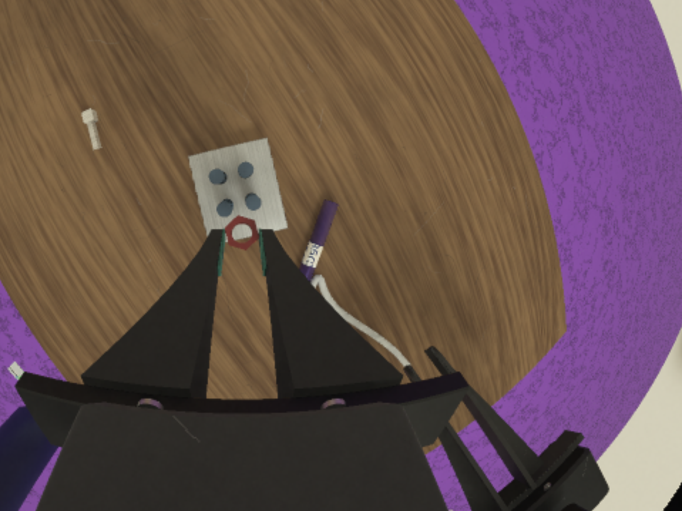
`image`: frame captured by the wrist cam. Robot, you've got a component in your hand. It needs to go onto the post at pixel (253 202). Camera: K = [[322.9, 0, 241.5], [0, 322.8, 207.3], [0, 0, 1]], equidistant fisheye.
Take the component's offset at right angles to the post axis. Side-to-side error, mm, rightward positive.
-7.1 mm
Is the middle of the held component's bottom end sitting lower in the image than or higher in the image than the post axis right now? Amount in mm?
14.9 mm lower
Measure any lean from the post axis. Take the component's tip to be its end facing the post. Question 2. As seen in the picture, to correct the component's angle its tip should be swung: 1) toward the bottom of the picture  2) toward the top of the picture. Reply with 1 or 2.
2
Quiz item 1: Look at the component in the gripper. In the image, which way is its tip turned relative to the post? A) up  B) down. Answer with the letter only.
B
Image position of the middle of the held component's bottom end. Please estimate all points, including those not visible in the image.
(241, 233)
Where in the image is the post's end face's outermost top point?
(253, 195)
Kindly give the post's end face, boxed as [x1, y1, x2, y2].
[245, 195, 261, 210]
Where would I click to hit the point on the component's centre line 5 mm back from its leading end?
(241, 233)
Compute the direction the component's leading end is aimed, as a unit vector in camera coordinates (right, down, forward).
[0.01, 0.15, 0.99]
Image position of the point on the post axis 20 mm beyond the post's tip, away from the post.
(254, 205)
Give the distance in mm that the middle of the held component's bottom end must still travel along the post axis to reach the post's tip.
Hard to tell when looking along the axis: roughly 18 to 38 mm. A look from the side would settle it.
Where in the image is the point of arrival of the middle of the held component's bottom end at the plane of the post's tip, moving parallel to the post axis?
(242, 226)
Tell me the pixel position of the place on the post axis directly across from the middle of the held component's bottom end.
(255, 205)
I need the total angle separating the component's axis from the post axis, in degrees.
13
